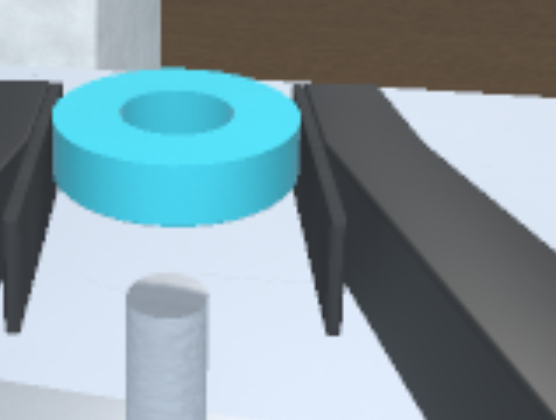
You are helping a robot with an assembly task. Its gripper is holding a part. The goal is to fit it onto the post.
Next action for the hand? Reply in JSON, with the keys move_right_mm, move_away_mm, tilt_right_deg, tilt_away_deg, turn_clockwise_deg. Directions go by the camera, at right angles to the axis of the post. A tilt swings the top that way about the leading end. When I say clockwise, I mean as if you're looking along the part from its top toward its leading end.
{"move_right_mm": -0.8, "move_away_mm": -0.2, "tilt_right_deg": 0, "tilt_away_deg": 0, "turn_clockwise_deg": 0}

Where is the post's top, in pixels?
(167, 295)

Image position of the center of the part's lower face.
(176, 167)

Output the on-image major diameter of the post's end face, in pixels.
82 px

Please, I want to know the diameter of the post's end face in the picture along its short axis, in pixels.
46 px

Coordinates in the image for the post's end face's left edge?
(126, 294)

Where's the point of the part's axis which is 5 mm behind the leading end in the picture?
(176, 128)

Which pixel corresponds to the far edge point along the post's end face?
(168, 272)

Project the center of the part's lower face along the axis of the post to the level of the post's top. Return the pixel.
(174, 294)

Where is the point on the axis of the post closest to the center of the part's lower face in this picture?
(169, 168)
